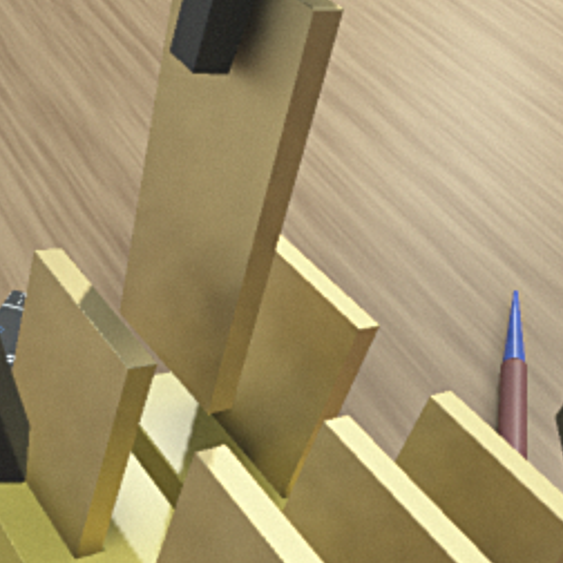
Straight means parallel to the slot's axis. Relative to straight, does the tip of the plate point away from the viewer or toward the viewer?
away
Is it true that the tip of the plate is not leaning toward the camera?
Yes
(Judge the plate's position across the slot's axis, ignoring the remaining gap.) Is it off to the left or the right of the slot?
left
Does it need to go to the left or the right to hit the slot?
right
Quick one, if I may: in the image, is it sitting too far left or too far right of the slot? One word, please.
left
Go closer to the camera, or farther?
Closer.
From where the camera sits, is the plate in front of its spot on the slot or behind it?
behind
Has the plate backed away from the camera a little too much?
Yes
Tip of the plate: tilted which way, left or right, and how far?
4° to the right
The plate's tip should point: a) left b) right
a
